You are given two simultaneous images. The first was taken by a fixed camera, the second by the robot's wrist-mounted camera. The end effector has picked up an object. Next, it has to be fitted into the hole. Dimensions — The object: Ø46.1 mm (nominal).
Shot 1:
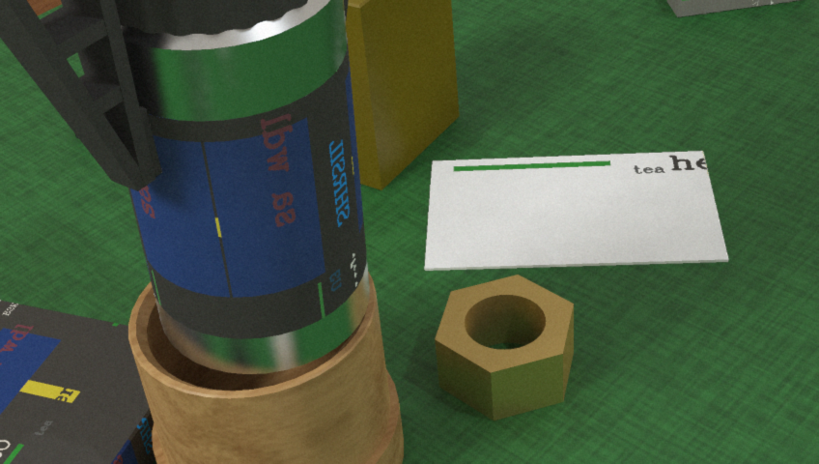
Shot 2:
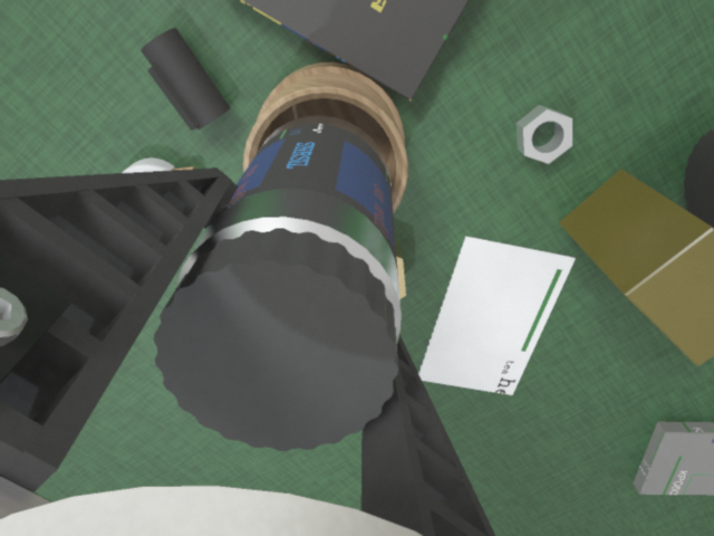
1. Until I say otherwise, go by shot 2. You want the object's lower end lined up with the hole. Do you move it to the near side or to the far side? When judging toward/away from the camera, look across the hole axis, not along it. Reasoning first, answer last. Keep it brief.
Shot 2: leading end at [322, 183], hole at [325, 173]
Shot 1: leading end at [266, 304], hole at [252, 307]
Let g be the gap along the axis, d the offset away from shot 2's camera, and s the offset to the right in shot 2
s ≈ -0.7 mm
In shot 2 it looks 3.6 mm out along the axis: 0.3 g + 0.95 d + 0.01 s = 3.6
In shot 1 it looks -0.1 mm out along the axis: 0.77 g - 0.16 d + 0.62 s = -0.1
Solving: g = 1.1 mm, d = 3.4 mm
Answer: near side

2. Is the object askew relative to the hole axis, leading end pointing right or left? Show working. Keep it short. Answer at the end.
Leading end at [322, 183]
50 mm back along its center line: [304, 253]
If it were straight, that would be at [311, 247]
The difference has a component of 6.4 px left
At about 3.98 px/mm, that's 6.4 / 3.98 = 1.6 mm
Its tail end leans asin(1.6 / 50) = 2° that way, so its leading end points right
Answer: right

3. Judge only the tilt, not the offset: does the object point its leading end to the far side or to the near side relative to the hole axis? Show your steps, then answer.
If it were straight, the object would be seen about 19° from end-on
It's seen about 21° from end-on
Its tail end leans 21 - 19 = 2° to the far side, so its leading end points to the near side
Answer: near side
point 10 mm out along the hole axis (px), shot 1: [244, 272]
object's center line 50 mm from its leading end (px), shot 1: [235, 117]
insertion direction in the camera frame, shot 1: [0.08, 0.79, 0.61]
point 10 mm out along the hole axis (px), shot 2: [324, 182]
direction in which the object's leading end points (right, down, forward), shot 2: [0.03, -0.50, 0.87]
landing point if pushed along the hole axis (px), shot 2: [322, 182]
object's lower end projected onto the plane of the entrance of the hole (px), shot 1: [267, 308]

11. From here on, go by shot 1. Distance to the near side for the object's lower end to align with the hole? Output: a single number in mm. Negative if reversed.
-1.5

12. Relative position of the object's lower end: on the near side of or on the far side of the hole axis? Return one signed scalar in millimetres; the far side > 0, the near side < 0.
-1.5
